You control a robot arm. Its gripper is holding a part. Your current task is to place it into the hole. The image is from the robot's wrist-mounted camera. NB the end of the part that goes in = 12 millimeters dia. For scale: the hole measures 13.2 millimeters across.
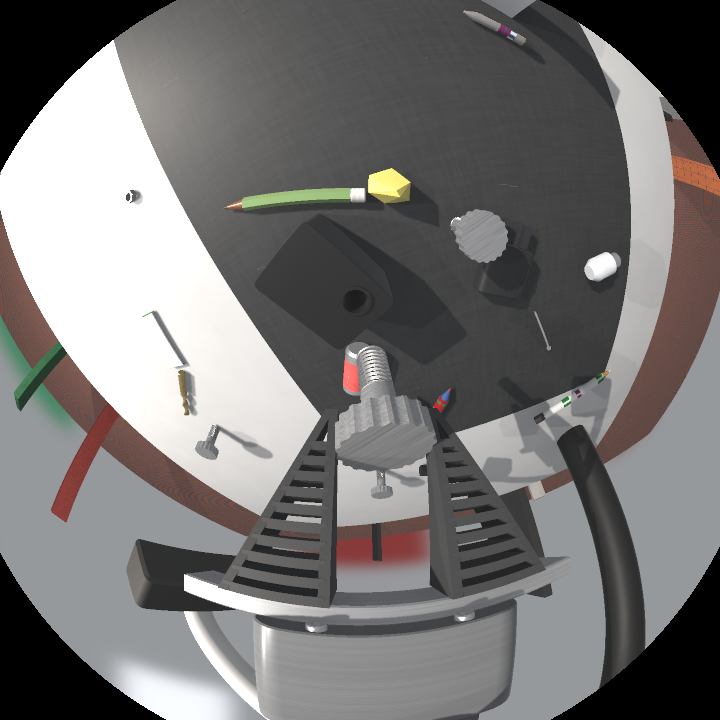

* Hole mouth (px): (355, 301)
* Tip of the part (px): (371, 356)
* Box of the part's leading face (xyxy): [356, 345, 386, 367]
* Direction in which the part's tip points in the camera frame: [-0.07, -0.67, 0.74]
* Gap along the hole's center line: 40 mm
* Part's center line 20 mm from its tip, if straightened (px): (374, 394)
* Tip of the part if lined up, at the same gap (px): (354, 346)
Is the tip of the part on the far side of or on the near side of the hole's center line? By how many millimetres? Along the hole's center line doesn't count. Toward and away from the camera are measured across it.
5 mm to the far side
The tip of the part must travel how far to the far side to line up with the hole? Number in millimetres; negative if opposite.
-5
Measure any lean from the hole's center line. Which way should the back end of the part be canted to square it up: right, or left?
It should be canted left.
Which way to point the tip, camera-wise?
Away from the camera.
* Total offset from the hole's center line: 8 mm
